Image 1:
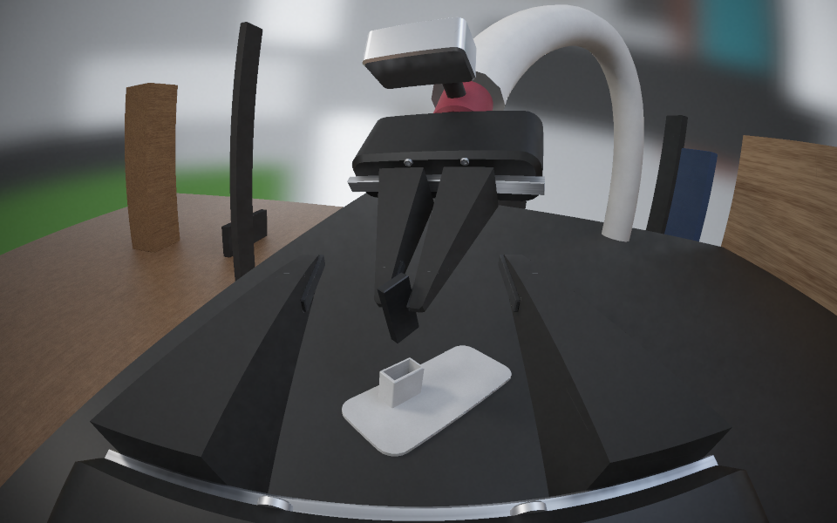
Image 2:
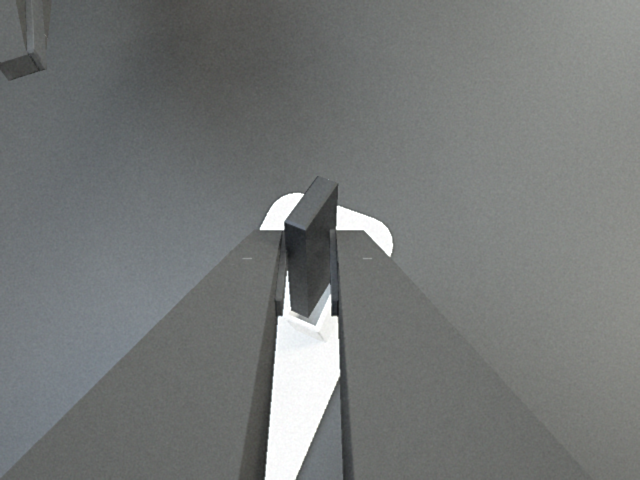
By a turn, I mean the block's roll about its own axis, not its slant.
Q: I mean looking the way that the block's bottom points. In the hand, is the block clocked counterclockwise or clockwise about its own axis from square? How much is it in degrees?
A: Clockwise, 27°
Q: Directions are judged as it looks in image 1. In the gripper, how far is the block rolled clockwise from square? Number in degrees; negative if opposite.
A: +27
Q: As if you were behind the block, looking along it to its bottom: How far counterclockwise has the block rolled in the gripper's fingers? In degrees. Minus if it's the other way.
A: -27
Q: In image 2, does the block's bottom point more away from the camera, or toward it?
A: Away
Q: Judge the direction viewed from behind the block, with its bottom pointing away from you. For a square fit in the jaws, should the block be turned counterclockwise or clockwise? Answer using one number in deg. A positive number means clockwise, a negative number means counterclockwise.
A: -27
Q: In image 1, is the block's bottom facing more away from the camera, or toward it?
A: Away
